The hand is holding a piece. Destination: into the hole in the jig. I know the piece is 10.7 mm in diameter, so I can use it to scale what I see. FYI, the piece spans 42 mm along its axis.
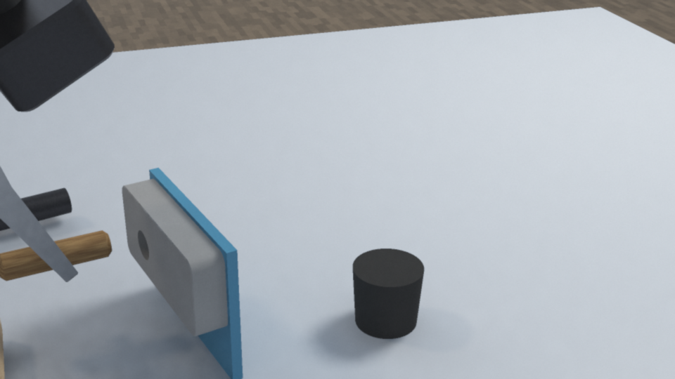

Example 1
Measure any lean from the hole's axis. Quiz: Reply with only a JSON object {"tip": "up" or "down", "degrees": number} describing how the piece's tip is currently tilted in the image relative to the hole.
{"tip": "down", "degrees": 2}

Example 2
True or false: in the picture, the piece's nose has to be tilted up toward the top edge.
True

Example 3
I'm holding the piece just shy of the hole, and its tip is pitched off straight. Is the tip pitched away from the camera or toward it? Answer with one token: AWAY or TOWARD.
TOWARD

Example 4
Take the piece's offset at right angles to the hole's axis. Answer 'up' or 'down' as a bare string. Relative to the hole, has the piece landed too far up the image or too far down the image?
up
